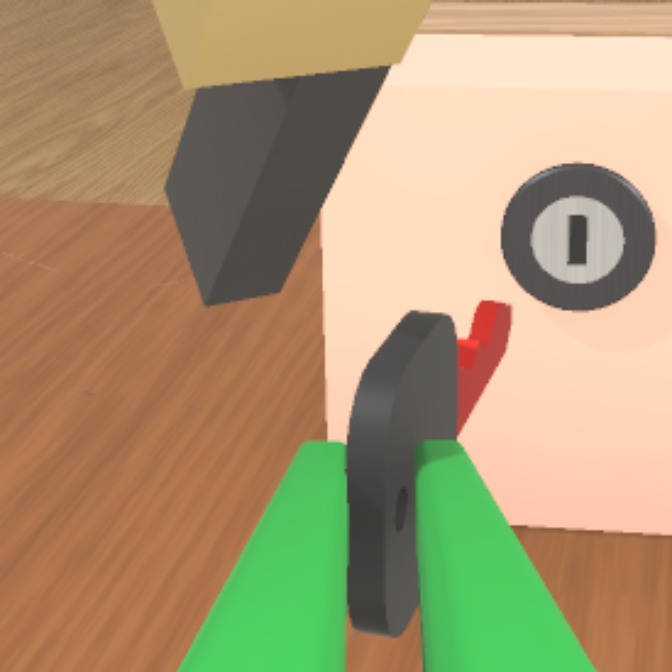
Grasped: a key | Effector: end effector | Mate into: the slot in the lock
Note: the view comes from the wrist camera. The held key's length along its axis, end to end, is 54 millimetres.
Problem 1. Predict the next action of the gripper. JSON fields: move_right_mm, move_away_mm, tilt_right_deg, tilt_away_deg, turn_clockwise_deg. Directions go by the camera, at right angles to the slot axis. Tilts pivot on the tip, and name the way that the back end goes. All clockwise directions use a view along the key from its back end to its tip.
{"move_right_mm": 8.4, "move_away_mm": 4.1, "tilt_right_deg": 8, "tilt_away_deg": 0, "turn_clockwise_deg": 0}

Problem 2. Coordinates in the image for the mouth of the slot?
[577, 240]

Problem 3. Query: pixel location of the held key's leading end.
[501, 311]

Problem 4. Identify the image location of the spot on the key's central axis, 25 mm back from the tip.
[450, 395]

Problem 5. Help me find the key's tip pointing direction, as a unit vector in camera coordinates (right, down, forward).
[0.29, -0.26, 0.92]

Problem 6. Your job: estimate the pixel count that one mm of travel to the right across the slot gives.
7.0

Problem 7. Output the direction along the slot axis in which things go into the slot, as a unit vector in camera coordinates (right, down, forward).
[0.15, -0.28, 0.95]

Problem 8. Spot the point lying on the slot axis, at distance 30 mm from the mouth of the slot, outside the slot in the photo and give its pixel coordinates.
[571, 317]

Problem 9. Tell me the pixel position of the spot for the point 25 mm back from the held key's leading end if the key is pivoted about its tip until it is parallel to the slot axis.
[483, 402]

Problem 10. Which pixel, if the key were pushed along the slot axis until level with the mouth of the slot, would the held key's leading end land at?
[523, 205]

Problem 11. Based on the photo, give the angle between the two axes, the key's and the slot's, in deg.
8
